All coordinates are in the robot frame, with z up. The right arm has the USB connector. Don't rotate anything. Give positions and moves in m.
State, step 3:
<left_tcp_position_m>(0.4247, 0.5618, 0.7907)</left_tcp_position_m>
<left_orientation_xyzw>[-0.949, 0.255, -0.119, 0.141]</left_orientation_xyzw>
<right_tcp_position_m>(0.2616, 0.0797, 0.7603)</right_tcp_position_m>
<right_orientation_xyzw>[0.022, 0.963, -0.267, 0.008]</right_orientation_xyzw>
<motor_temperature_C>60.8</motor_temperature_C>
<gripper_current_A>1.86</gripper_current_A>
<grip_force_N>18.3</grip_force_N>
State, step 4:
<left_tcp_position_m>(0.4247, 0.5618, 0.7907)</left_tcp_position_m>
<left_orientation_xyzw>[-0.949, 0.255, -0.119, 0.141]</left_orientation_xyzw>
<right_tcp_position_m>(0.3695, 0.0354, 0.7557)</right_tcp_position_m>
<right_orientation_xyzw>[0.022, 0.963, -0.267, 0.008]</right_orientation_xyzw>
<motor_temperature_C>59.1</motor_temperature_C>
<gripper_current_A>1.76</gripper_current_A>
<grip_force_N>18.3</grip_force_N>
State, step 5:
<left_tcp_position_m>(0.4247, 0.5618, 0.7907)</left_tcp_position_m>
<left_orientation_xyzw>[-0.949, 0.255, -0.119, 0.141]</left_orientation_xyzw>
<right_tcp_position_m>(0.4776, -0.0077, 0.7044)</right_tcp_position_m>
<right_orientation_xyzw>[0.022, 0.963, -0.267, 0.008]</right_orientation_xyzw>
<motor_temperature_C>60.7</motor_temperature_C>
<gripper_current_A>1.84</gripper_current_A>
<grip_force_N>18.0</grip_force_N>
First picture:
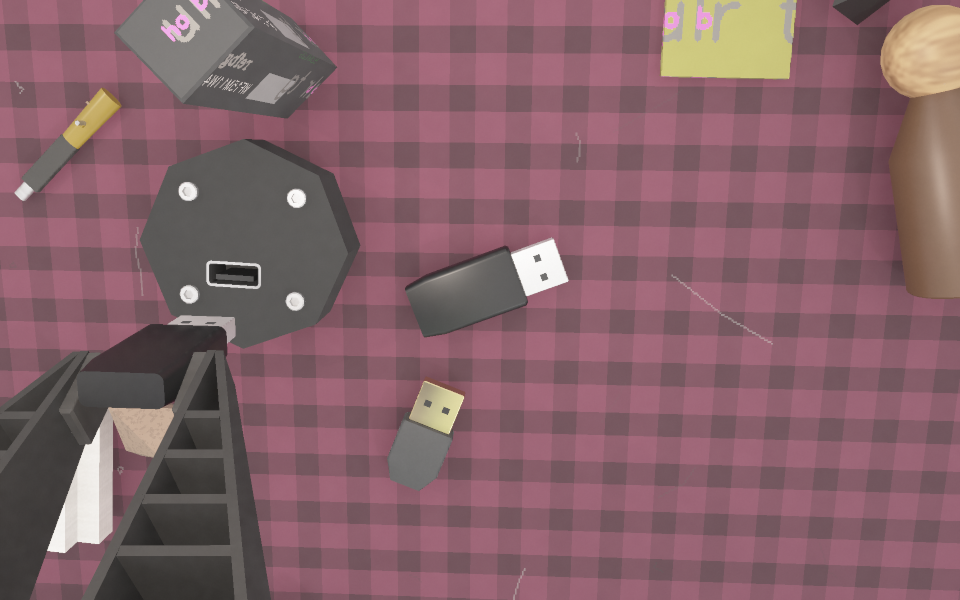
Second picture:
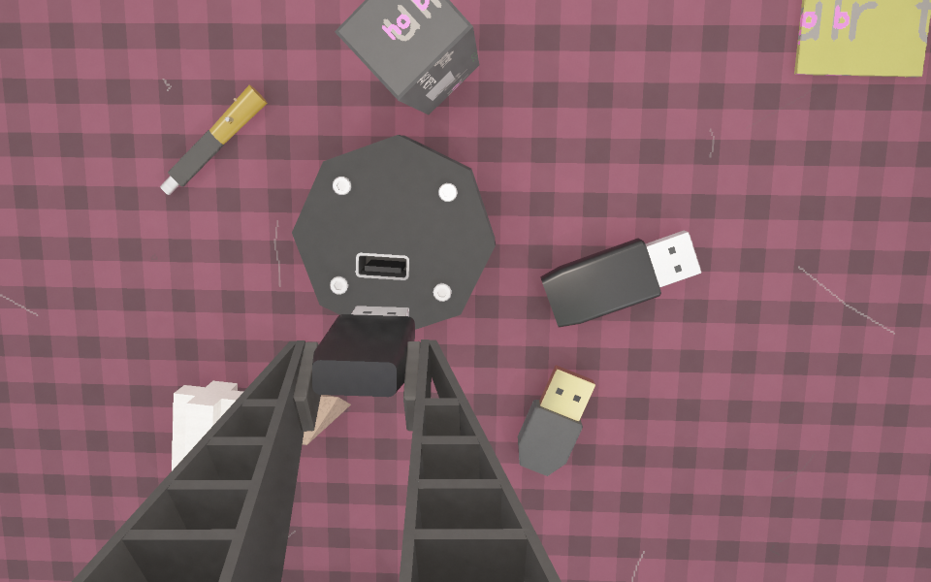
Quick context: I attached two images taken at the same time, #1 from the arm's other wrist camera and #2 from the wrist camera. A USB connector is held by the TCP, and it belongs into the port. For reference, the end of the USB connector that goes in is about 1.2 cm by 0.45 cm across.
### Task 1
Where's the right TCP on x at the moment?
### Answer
0.4776 m

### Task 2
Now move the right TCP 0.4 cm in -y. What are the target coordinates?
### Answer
(0.4776, -0.0117, 0.7044)
